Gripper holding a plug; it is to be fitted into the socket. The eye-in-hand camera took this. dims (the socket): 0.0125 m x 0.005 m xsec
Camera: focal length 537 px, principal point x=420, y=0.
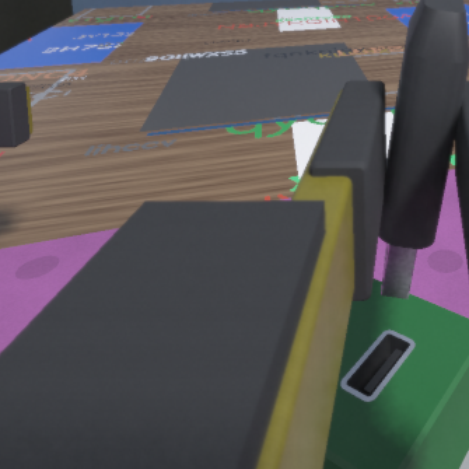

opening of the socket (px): x=379, y=363
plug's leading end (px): x=396, y=270
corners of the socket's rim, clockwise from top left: x=388, y=332, x=411, y=344, x=369, y=398, x=344, y=384
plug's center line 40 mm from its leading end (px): x=434, y=55
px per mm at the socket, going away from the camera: 4.8
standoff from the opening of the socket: 15.4 mm
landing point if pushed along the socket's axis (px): x=397, y=349
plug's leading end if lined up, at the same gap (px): x=377, y=282
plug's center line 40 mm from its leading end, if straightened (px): x=392, y=43
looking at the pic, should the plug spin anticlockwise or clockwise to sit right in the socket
clockwise
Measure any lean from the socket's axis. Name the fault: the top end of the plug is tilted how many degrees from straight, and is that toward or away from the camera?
6.8 degrees toward the camera
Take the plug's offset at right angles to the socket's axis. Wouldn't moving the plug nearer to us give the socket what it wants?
Yes
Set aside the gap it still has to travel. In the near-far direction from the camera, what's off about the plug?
It's too far from the camera.
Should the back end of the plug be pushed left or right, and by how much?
Left, 8.9°
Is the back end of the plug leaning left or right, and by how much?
Right, 8.9°
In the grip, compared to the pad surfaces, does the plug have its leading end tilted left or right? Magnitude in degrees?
left, 9.3°
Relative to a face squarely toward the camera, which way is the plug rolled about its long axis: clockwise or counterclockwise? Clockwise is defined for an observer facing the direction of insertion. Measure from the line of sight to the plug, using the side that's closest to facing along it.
counterclockwise
